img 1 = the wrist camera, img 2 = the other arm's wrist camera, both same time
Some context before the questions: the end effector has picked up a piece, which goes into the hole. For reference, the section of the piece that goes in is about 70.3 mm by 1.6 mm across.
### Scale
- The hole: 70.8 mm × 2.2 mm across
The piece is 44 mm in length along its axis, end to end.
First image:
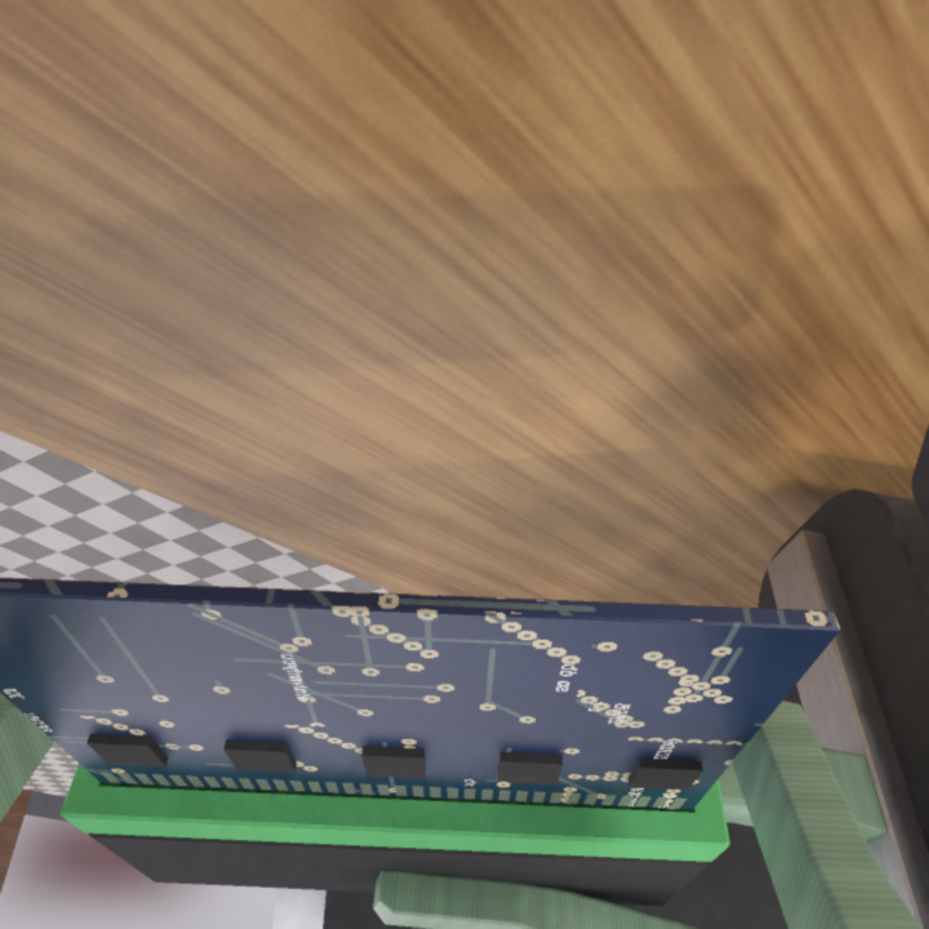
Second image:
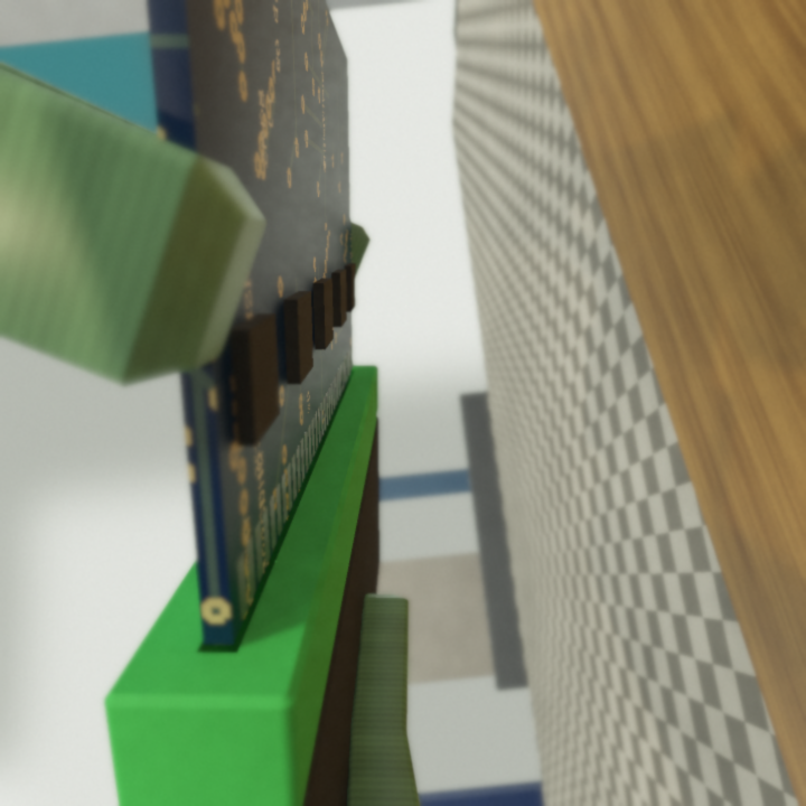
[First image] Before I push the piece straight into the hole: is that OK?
Yes. It's lined up and straight, so push it straight in.
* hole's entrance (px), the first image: [395, 789]
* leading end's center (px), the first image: [395, 789]
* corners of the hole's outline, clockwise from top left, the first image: [111, 767], [685, 793], [688, 812], [105, 786]
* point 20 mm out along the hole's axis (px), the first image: [382, 726]
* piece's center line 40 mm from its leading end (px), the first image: [364, 626]
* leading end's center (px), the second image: [316, 436]
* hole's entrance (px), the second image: [315, 438]
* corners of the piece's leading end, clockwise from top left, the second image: [342, 368], [352, 368], [240, 631], [211, 630]
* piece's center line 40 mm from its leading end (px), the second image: [302, 7]
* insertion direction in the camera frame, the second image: [0.00, 0.97, 0.26]
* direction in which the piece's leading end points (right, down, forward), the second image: [0.00, 0.96, 0.26]
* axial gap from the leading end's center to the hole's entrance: 0 mm
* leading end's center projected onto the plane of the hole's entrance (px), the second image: [316, 438]
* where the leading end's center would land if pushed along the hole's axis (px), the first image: [395, 789]
